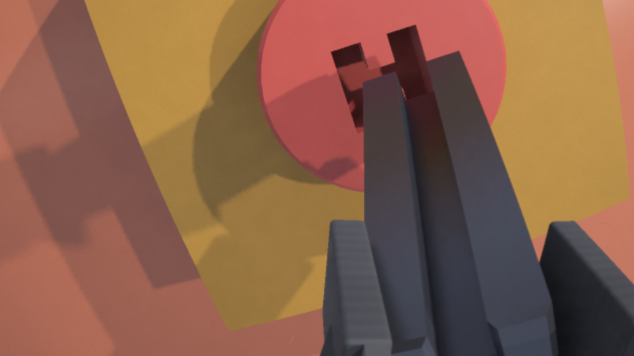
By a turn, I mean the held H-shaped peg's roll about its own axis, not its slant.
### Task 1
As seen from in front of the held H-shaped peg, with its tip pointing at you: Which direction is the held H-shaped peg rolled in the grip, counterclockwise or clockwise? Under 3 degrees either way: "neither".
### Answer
clockwise
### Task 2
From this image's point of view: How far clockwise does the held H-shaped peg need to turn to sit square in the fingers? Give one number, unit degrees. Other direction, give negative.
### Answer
26.3
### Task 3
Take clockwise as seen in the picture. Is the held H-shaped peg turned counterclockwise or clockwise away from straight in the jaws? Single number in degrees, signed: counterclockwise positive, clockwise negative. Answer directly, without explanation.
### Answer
26.3
